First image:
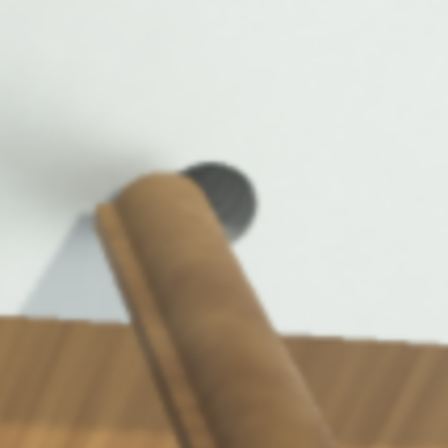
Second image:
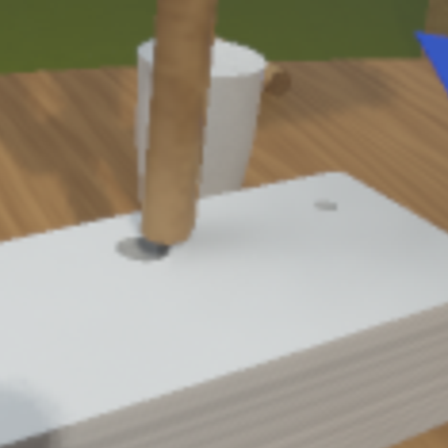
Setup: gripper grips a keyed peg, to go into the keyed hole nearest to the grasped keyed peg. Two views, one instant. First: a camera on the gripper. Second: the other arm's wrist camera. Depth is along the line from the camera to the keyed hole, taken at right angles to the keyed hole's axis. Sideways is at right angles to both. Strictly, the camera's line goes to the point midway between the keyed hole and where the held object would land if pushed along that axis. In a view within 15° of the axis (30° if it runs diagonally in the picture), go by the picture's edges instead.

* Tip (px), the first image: (158, 216)
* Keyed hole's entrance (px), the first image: (206, 209)
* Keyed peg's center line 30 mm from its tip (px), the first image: (252, 415)
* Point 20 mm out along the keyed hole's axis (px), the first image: (269, 330)
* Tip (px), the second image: (165, 232)
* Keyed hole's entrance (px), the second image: (142, 248)
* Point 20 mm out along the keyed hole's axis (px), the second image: (153, 119)
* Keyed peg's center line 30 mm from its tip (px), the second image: (182, 36)
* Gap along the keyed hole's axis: 1.7 mm
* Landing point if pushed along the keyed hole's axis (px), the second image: (164, 242)
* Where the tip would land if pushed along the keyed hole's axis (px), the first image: (154, 207)
